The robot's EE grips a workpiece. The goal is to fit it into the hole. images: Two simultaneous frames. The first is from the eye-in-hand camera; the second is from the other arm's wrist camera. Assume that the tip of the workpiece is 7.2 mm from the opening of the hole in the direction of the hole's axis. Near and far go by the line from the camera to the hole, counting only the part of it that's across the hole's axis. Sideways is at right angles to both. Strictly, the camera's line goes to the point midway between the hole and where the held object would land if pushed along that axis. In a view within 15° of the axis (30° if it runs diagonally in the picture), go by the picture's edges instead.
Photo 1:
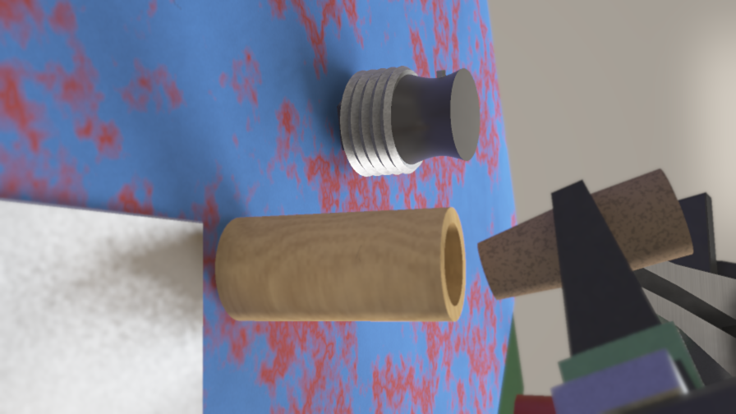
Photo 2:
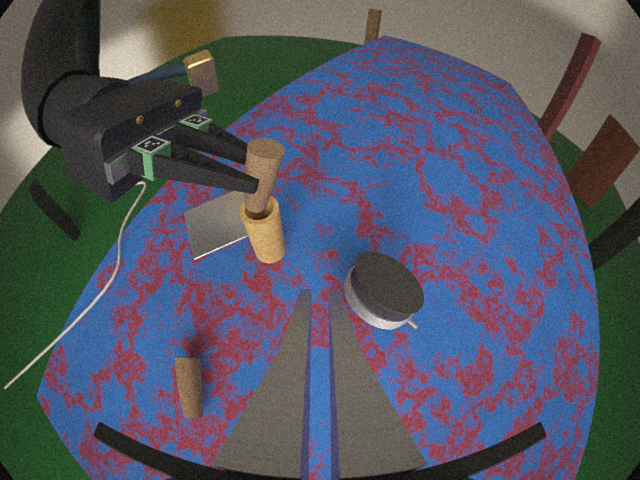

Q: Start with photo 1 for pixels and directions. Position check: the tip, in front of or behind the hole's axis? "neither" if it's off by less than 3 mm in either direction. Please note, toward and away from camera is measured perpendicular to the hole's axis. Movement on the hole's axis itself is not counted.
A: neither
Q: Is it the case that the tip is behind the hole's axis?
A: Yes
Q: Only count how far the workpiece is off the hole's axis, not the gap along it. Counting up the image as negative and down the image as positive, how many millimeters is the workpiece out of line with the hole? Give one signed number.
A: +2 mm
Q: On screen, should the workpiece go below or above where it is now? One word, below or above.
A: above
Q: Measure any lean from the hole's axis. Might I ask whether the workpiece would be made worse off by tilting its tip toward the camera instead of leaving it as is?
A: Yes
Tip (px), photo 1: (487, 271)
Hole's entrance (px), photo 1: (454, 264)
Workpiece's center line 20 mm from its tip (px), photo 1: (574, 243)
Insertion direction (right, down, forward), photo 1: [-0.94, 0.05, 0.33]
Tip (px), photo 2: (255, 204)
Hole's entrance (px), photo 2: (259, 208)
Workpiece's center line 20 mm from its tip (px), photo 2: (259, 180)
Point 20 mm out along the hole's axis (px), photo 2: (253, 187)
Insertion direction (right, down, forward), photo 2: [-0.04, 0.52, 0.85]
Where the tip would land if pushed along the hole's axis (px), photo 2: (257, 211)
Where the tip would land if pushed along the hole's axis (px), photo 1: (456, 271)
